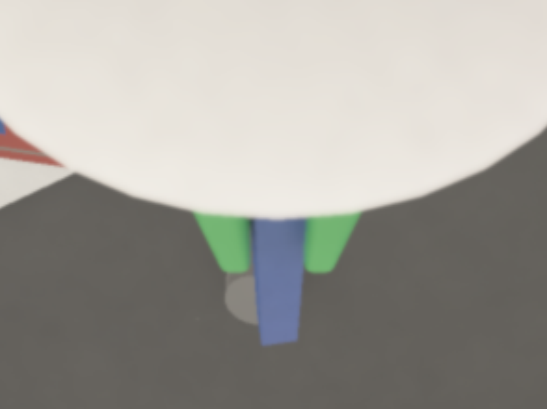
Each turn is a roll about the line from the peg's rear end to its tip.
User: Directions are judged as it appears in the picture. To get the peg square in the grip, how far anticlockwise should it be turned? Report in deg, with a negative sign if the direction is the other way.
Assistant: -9
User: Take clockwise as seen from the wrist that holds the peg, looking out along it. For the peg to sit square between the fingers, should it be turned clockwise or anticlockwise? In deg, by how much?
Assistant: clockwise, 9 deg
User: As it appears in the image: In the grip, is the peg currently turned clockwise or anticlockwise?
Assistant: anticlockwise
